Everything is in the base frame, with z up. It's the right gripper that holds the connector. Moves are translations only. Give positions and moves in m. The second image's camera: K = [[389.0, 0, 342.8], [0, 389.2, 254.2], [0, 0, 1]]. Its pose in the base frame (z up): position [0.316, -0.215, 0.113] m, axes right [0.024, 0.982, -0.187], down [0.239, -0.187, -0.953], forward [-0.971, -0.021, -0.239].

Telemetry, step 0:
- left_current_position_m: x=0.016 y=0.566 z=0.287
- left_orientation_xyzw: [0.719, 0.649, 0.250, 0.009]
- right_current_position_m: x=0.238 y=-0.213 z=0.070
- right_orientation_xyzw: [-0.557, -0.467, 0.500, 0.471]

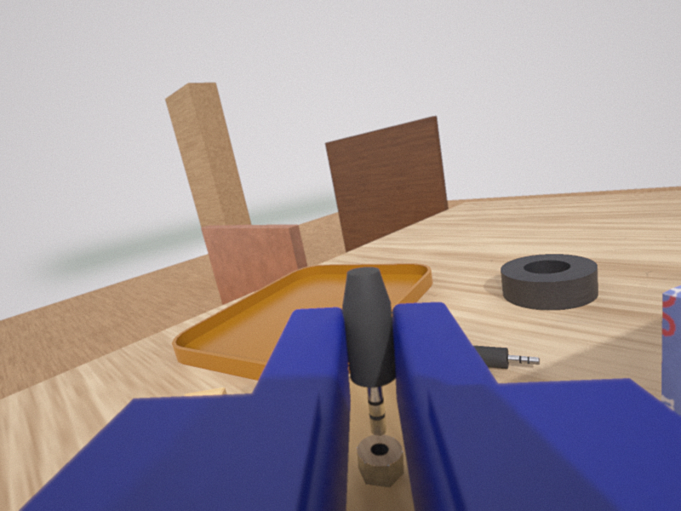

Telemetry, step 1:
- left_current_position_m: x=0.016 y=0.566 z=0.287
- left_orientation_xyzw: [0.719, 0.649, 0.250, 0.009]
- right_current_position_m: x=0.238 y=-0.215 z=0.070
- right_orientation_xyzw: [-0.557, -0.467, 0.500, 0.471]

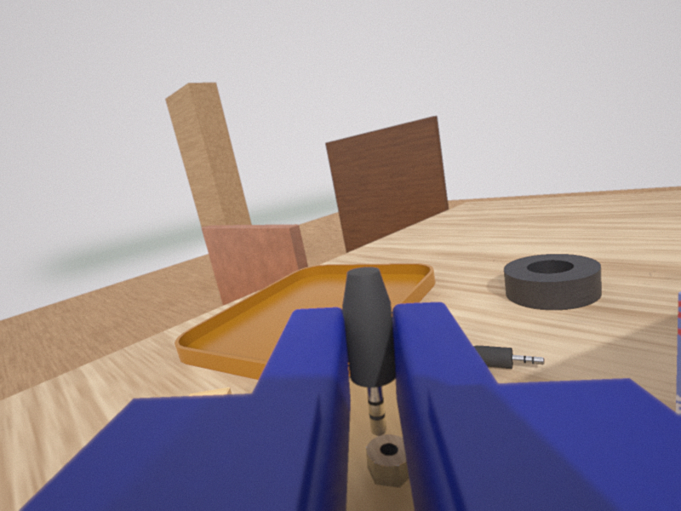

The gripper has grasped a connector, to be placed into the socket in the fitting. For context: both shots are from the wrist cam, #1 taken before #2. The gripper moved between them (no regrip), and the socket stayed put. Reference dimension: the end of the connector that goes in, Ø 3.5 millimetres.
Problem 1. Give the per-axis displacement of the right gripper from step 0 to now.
x=0.000 y=-0.002 z=0.000
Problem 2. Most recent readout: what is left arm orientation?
[0.719, 0.649, 0.250, 0.009]
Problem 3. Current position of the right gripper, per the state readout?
x=0.238 y=-0.215 z=0.070
